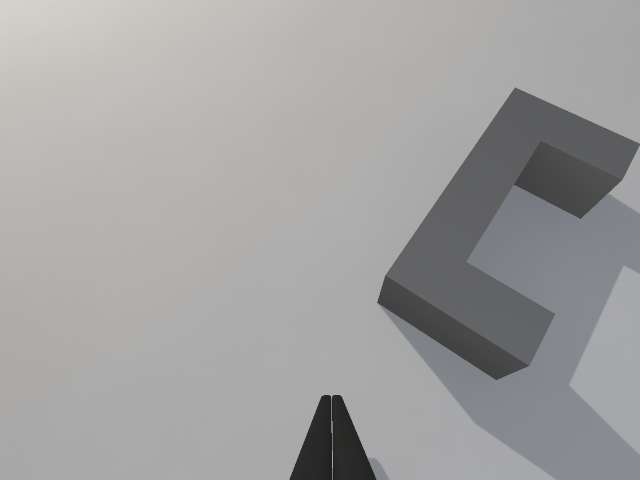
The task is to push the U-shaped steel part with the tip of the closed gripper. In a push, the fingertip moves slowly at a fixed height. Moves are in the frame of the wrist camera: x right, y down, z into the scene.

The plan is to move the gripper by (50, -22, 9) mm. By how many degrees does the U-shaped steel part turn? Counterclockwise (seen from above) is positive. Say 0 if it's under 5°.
8

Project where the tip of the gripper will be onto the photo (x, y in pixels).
(477, 325)

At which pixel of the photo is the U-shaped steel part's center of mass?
(492, 217)
